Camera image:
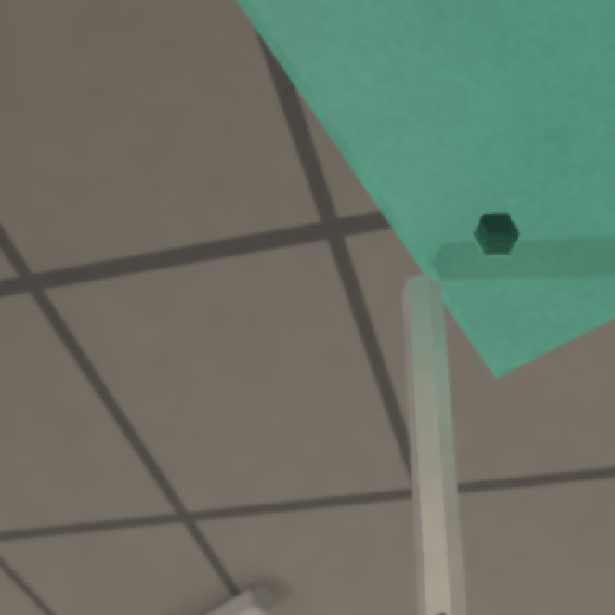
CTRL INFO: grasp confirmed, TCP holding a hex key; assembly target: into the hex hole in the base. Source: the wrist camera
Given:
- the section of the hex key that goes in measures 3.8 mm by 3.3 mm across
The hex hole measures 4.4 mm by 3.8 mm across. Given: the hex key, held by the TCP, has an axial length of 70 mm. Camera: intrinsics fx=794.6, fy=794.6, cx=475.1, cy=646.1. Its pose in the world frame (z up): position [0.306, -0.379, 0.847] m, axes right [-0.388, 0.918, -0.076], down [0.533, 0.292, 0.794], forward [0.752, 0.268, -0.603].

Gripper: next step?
Swing the hex key's rear end 11 degrees to the left and 14 degrees toward the viewer, pivoting on its leading end. Roll it 6 degrees clockwise, as seen from its rear end. Shift the hex key 5.9 mm to the right and 4.8 mm toward the viewer. Then slide it straight in.
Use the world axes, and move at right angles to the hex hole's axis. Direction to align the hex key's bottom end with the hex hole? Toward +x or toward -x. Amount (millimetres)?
-x, 6.0 mm
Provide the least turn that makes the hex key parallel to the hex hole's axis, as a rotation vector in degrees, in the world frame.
[14, -11, 0]
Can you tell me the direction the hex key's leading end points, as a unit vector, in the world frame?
[-0.20, -0.24, -0.95]
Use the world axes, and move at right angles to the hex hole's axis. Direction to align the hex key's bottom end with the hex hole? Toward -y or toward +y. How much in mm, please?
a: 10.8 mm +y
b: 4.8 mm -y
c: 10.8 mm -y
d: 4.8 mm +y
d
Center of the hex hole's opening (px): [496, 235]
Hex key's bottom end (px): [421, 287]
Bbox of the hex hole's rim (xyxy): [473, 213, 518, 255]
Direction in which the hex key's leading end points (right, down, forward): [-0.07, -0.93, 0.36]
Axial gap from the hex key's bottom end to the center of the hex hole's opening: 3.0 mm
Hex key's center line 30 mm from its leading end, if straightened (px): [372, 508]
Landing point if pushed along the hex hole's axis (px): [425, 271]
